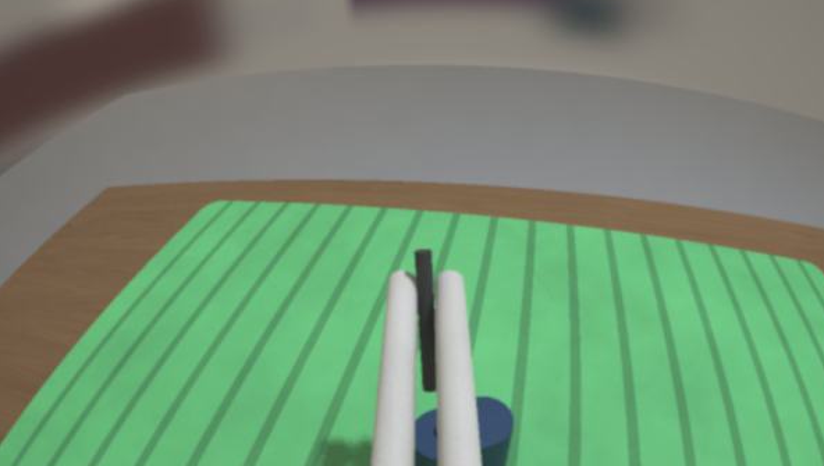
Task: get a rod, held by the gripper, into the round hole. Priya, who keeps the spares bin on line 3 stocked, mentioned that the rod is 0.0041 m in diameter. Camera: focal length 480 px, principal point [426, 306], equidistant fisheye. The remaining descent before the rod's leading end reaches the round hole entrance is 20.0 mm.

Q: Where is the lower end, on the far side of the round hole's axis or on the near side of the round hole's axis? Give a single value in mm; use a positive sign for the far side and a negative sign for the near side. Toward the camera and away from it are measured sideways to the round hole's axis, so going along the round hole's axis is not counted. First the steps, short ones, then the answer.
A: Lower end at [430, 388], round hole at [440, 432]
Gap along the axis ≈ 20.0 mm
Pushed straight in, it lands at [431, 431]
Its miss has a component of 1.2 px to the far side
Scale that way ≈ 2.81 px/mm
Offset = 1.2 / 2.81 = 0.4 mm
=> 0.4

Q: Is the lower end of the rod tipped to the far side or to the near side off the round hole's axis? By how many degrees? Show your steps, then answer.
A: If it were straight, the rod would be seen about 39° from end-on
It's seen about 60° from end-on
Its upper end leans 60 - 39 = 21° to the far side, so its lower end points to the near side
=> near side, 21°

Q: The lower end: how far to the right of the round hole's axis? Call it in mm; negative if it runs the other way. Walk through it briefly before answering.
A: Lower end at [430, 388], round hole at [440, 432]
Gap along the axis ≈ 20.0 mm
Pushed straight in, it lands at [431, 431]
Its miss has a component of 8.7 px left
Scale that way ≈ 3.43 px/mm
Offset = 8.7 / 3.43 = 2.5 mm
=> -2.5
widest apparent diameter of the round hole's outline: 15 px
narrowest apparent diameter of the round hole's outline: 12 px
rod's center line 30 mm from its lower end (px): [424, 278]
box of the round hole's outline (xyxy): [433, 425, 448, 438]
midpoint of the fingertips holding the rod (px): [426, 291]
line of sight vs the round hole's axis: 34°
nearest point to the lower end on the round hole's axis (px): [440, 389]
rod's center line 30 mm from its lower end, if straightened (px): [426, 301]
